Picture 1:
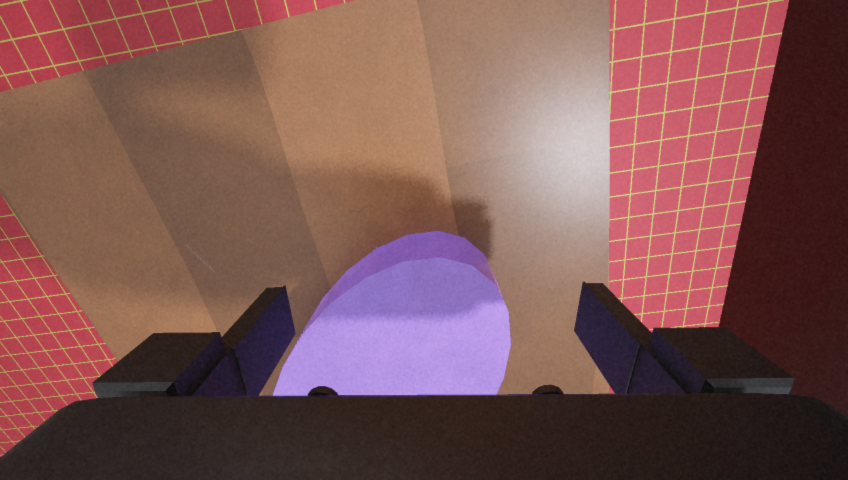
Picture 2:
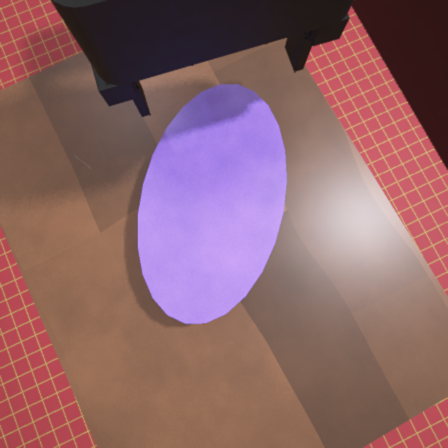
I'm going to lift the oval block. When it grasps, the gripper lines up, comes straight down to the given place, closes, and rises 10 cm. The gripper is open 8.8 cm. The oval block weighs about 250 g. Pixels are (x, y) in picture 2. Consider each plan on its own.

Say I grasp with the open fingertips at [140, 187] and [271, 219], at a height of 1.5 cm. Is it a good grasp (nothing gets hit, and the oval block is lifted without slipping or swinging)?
No

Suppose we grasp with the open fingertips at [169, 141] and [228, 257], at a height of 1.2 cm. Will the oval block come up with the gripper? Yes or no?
No

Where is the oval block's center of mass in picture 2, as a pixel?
[213, 202]
